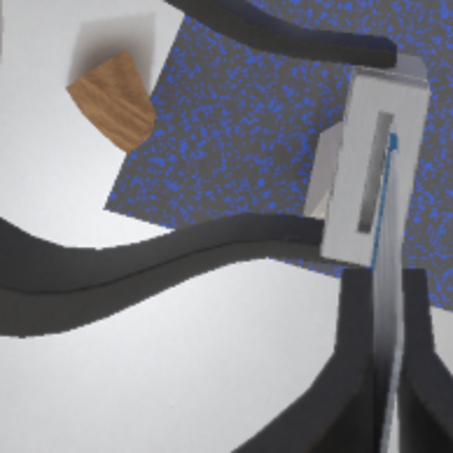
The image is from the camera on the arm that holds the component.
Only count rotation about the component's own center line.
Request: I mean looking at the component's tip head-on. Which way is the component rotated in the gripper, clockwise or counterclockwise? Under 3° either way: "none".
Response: counterclockwise
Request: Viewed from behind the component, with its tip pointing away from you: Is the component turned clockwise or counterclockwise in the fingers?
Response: clockwise
